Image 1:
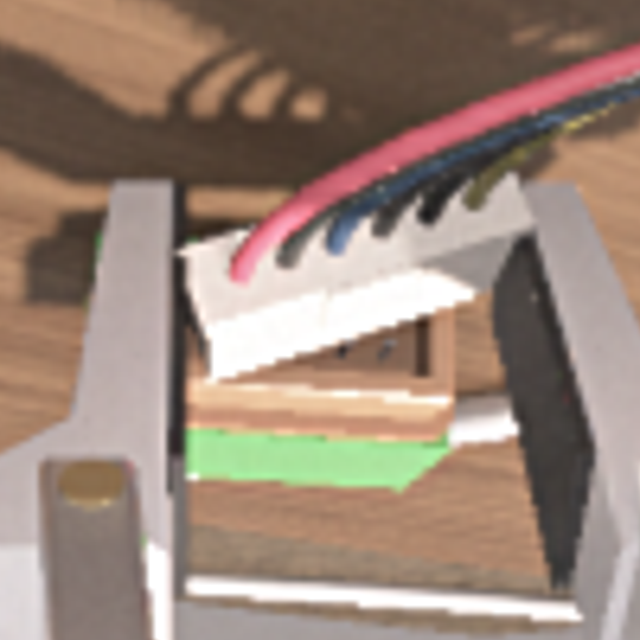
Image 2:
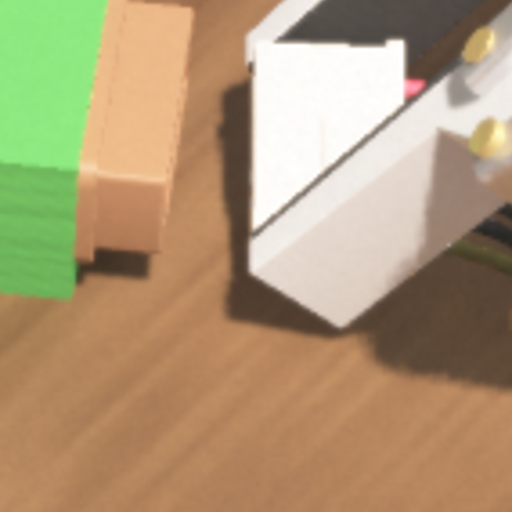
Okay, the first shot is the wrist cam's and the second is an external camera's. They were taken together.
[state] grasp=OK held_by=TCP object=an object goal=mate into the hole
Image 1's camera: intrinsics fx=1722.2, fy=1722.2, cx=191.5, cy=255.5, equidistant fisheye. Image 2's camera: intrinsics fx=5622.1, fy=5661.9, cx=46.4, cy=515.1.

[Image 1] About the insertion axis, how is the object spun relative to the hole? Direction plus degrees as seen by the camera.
CCW 21°
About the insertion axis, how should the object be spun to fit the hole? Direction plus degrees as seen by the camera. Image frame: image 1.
CW 21°
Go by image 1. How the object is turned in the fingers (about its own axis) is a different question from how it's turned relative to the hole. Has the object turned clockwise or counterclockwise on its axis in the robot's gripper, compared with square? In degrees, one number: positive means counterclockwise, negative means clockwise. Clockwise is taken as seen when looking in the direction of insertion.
18
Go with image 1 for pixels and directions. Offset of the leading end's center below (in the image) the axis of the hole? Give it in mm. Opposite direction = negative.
-0.2
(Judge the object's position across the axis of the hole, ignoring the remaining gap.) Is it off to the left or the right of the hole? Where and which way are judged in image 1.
right
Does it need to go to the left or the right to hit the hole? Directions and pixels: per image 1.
left
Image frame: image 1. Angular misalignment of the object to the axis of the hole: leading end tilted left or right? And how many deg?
right, 6 degrees
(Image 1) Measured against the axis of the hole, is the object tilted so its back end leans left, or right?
left
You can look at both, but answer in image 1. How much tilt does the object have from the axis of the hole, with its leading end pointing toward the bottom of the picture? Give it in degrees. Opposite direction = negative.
1
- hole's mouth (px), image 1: x=290, y=331
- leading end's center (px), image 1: x=340, y=303
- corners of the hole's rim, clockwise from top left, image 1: x=147, y=285, x=433, y=306, x=432, y=377, x=143, y=357
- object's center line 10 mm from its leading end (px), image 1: x=349, y=269
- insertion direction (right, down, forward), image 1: [-0.11, 0.31, 0.95]
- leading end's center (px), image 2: x=252, y=157
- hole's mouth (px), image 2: x=177, y=129
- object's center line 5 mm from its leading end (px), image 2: x=293, y=159
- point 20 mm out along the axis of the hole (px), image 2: x=340, y=146
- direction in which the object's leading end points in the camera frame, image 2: [-1.00, -0.04, -0.03]
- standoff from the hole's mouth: 9.5 mm
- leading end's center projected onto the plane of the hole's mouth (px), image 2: x=175, y=149
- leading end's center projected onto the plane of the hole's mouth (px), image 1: x=322, y=330
